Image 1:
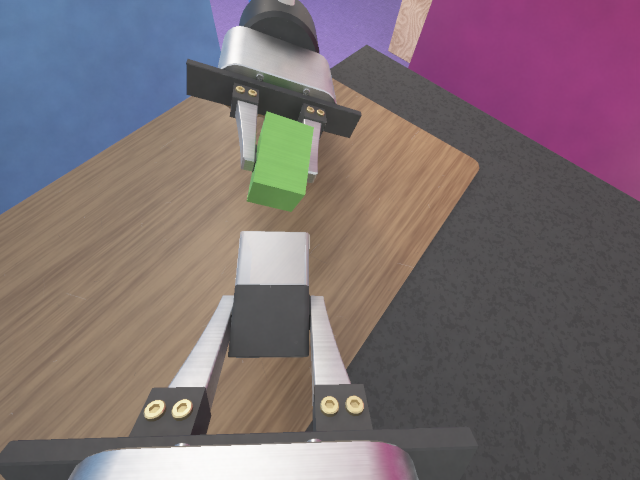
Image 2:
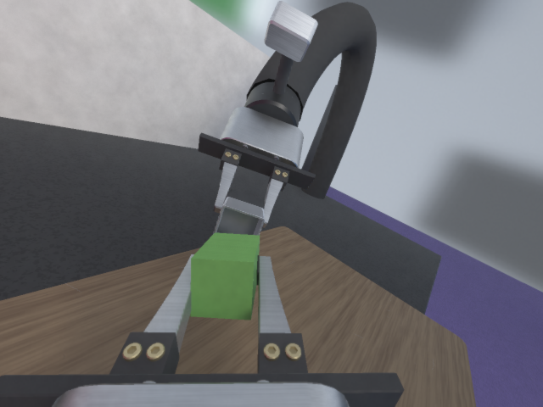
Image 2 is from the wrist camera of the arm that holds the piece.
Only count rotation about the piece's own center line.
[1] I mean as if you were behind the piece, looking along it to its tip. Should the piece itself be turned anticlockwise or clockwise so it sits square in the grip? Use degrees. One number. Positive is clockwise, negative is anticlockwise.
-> 0
